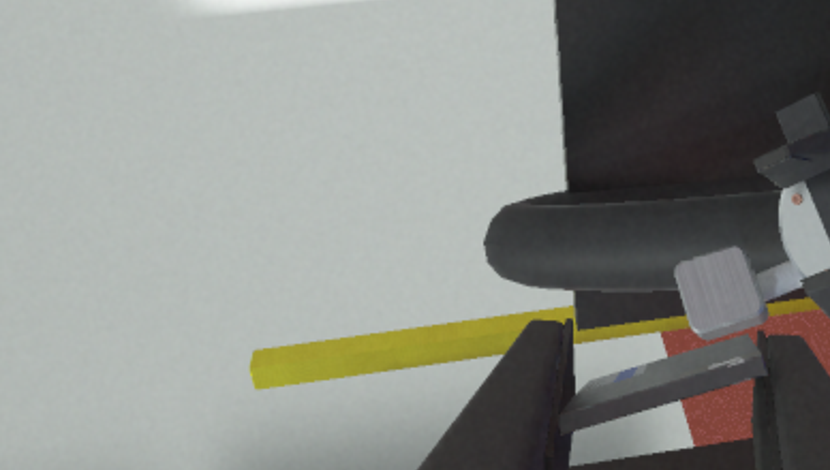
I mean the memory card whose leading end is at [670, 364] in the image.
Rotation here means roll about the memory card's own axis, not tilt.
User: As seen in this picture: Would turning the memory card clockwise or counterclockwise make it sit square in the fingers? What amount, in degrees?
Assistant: Clockwise, 18.9 deg
